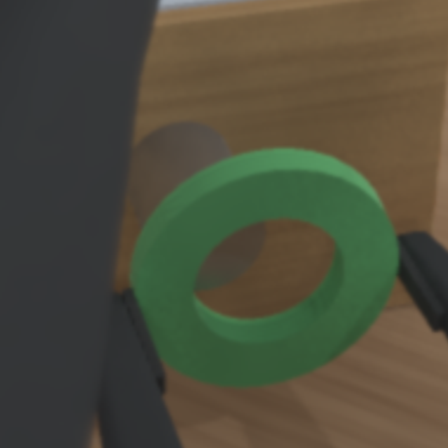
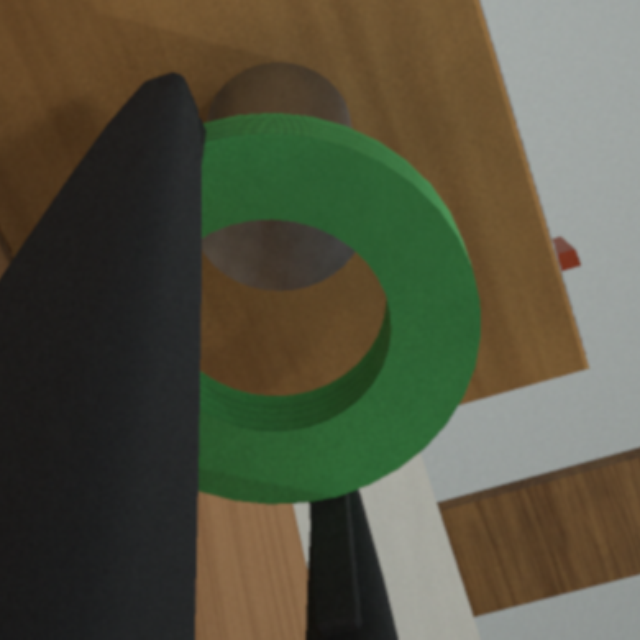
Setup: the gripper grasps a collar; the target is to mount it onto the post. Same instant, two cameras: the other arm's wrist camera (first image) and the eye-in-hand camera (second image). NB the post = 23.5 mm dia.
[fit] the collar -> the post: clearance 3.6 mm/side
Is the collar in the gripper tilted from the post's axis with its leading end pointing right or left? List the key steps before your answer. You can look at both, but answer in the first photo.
Leading end at (261, 259)
10 mm back along its center line: (272, 291)
If it were straight, that would be at (276, 290)
The difference has a component of 3.7 px left
At about 5.15 px/mm, that's 3.7 / 5.15 = 0.7 mm
Its back end leans asin(0.7 / 10) = 4° that way, so its leading end points right
Final answer: right
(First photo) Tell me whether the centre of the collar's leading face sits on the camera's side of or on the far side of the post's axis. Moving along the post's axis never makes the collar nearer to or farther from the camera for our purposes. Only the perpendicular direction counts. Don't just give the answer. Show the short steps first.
The first photo: leading end at (261, 259), post at (210, 242)
The second photo: leading end at (272, 297), post at (279, 216)
Let g be the gap along the axis, d the offset away from the first photo's camera, and s the offset to the right in the first photo
s ≈ 8.0 mm
In the first photo it looks 7.3 mm out along the axis: 0.65 g + 0.76 d - 0.02 s = 7.3
In the second photo it looks -1.0 mm across the axis (right is positive): -0.77 d + 0.64 s = -1.0
Solving: g = 2.2 mm, d = 7.9 mm
Final answer: far side
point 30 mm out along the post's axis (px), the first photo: (253, 342)
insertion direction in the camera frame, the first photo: [-0.34, -0.41, 0.85]
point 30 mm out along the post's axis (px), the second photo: (280, 370)
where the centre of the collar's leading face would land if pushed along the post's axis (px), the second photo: (272, 287)
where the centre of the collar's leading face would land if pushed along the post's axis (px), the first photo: (258, 252)
